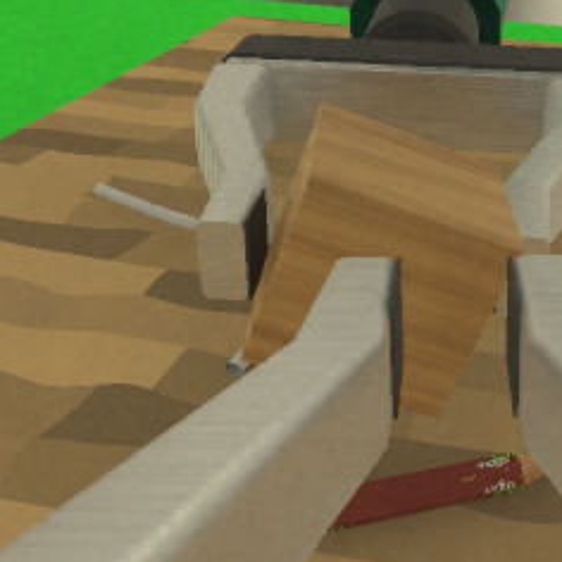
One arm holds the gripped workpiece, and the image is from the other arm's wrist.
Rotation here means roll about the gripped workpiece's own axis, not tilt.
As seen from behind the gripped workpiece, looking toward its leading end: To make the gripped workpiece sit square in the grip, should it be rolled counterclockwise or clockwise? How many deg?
21 deg clockwise

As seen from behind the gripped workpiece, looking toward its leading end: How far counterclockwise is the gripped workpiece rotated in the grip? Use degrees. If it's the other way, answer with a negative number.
21

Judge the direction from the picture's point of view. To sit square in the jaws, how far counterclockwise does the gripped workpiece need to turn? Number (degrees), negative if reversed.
21

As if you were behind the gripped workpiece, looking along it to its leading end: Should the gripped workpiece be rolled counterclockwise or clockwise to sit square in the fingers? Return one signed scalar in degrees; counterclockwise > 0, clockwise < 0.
-21
